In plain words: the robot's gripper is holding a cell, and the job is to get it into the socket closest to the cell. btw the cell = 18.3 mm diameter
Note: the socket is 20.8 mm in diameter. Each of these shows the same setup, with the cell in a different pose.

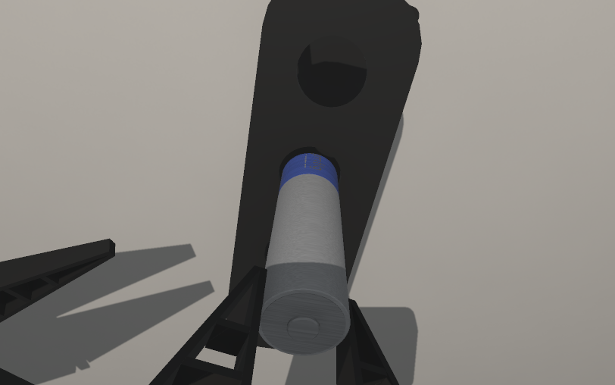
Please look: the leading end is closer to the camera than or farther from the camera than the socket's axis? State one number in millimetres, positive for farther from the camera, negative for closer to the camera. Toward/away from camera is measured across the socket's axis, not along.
0
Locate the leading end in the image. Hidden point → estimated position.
(309, 178)

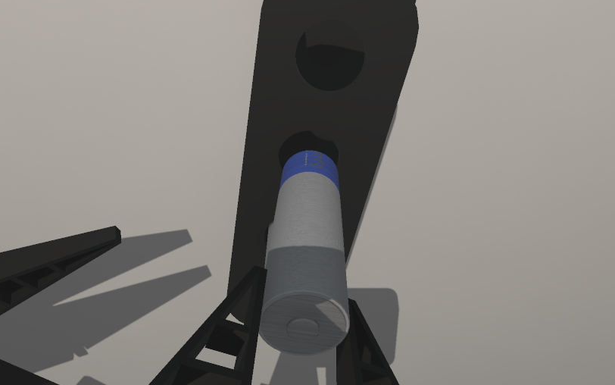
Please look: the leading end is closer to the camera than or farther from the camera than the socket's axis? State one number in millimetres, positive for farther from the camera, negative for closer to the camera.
+2
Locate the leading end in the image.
(310, 175)
